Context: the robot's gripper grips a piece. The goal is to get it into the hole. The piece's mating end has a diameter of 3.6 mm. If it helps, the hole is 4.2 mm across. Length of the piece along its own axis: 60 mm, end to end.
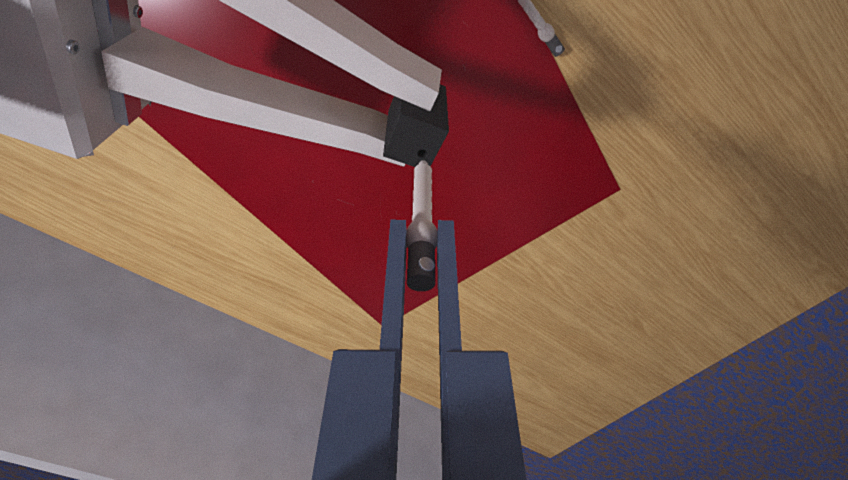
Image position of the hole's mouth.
(422, 153)
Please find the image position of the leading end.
(423, 162)
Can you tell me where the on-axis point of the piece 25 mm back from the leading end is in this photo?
(422, 204)
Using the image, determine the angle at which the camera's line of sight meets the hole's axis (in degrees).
36°
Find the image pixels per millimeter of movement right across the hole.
2.4
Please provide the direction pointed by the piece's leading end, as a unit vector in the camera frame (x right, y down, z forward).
[0.01, -0.74, 0.67]
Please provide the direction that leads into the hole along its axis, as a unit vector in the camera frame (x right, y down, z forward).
[0.00, -0.75, 0.67]
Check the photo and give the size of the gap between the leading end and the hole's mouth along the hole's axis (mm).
8.0 mm
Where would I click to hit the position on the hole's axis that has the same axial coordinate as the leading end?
(422, 165)
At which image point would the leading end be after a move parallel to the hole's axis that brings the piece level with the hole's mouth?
(423, 150)
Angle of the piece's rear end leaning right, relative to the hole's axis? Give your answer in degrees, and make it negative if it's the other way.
0
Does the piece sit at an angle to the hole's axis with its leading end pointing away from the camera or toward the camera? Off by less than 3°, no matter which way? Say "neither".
neither
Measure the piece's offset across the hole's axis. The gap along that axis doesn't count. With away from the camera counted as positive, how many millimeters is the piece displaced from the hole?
-1.6 mm
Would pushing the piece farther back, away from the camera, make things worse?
No
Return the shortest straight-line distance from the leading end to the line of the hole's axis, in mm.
1.7 mm
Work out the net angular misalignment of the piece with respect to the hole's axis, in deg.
1°
